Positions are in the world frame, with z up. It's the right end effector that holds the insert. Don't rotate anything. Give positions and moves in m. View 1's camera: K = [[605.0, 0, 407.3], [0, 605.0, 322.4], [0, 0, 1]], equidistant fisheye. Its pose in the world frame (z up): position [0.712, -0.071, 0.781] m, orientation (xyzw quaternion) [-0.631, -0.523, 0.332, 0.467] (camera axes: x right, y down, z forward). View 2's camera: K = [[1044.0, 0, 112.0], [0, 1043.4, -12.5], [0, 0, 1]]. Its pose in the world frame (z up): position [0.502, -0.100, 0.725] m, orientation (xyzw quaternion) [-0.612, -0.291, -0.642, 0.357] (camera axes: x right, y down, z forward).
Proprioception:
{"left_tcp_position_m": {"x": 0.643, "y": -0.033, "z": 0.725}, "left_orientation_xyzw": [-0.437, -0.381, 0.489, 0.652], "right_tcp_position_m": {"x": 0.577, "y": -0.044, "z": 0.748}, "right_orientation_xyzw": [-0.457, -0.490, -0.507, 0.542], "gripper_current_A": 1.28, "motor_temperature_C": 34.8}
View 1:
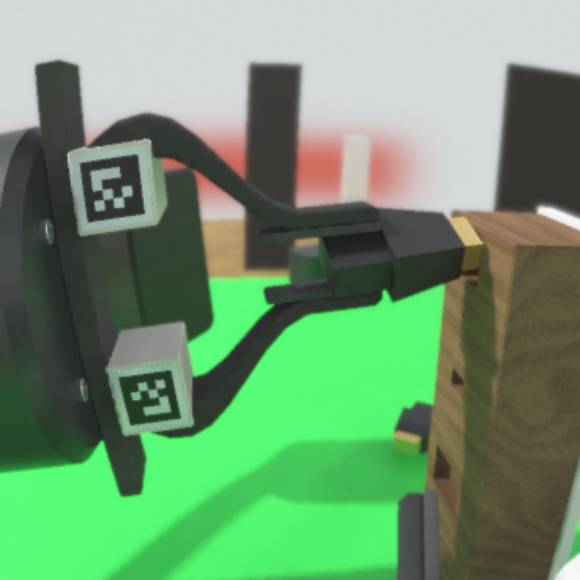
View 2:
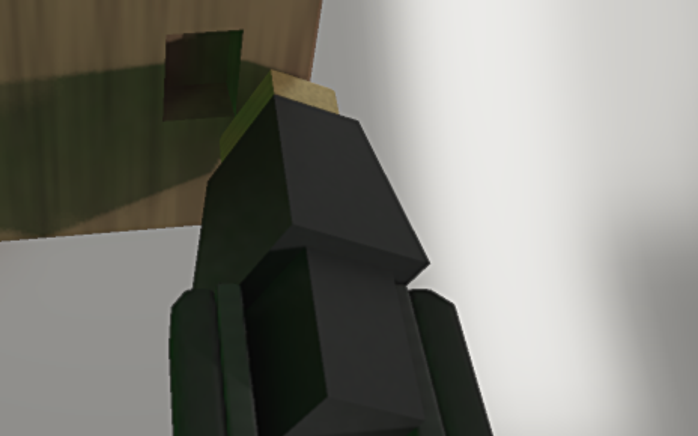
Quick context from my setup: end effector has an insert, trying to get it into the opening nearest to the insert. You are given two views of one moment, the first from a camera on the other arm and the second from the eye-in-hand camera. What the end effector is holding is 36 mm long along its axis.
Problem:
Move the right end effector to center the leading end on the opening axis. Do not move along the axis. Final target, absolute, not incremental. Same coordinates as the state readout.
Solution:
{"x": 0.573, "y": -0.044, "z": 0.740}
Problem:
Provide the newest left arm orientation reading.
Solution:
[-0.437, -0.381, 0.489, 0.652]
